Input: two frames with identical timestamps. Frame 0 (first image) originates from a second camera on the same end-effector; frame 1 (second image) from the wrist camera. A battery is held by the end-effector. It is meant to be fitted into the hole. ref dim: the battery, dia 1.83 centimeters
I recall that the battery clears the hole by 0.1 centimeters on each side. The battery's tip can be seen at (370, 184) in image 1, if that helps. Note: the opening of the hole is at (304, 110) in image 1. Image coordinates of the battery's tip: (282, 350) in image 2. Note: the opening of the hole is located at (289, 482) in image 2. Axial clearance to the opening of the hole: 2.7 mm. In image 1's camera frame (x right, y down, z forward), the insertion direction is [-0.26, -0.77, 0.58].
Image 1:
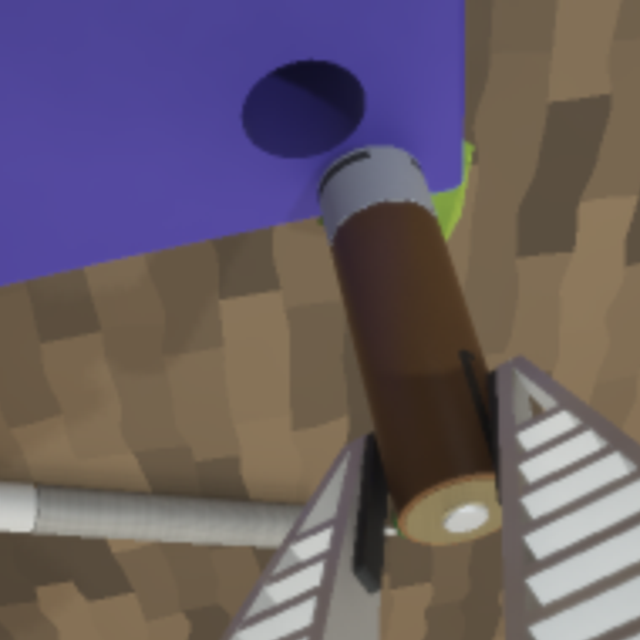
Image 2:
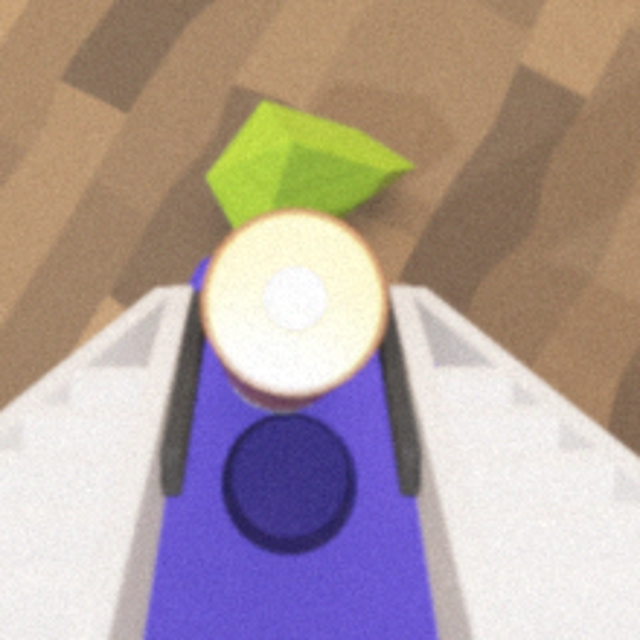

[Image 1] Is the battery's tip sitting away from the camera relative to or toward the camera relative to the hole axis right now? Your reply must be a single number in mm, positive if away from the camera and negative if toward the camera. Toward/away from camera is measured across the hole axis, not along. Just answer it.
17.8
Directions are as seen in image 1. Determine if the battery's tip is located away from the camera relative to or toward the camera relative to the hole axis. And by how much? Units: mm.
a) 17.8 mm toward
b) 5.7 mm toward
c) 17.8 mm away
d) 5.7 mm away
c
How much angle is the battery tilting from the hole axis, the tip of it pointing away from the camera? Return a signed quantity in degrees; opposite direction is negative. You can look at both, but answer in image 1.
0
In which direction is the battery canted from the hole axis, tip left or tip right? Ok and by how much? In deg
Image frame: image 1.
Right, 1°
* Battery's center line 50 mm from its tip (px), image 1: (438, 423)
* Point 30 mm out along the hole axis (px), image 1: (341, 241)
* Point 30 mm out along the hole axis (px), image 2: (289, 490)
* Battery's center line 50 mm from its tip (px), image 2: (290, 315)
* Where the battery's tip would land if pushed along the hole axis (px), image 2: (282, 351)
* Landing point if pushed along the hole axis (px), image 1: (366, 174)
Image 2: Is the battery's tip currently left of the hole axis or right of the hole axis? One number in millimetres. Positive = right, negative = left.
-1.1
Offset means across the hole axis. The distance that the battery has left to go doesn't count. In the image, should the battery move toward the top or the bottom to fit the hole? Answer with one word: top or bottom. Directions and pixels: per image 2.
bottom
